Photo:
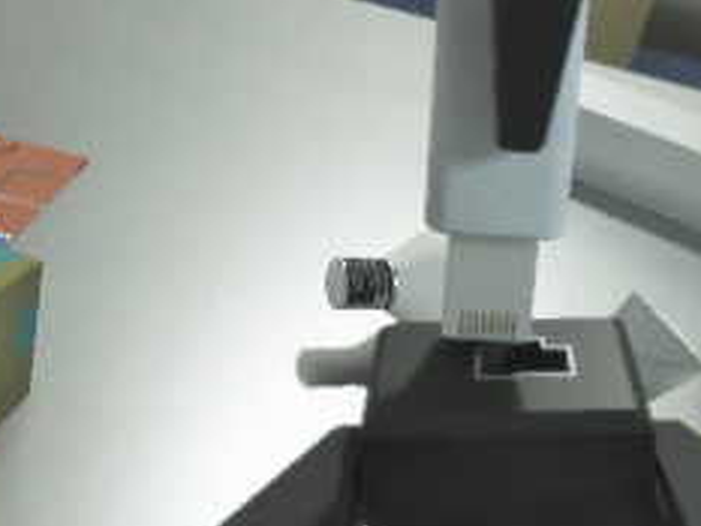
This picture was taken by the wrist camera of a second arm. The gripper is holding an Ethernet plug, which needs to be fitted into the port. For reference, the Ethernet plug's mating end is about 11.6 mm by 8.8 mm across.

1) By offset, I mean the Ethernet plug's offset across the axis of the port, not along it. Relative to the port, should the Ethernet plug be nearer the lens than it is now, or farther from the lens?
Nearer
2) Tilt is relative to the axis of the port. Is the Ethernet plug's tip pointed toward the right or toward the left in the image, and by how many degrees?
Toward the left, 7°
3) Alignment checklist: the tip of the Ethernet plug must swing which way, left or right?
right
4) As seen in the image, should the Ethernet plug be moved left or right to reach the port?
Right
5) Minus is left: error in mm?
-5.1 mm
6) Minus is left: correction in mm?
5.1 mm
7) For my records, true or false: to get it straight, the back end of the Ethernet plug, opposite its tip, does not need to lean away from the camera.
True
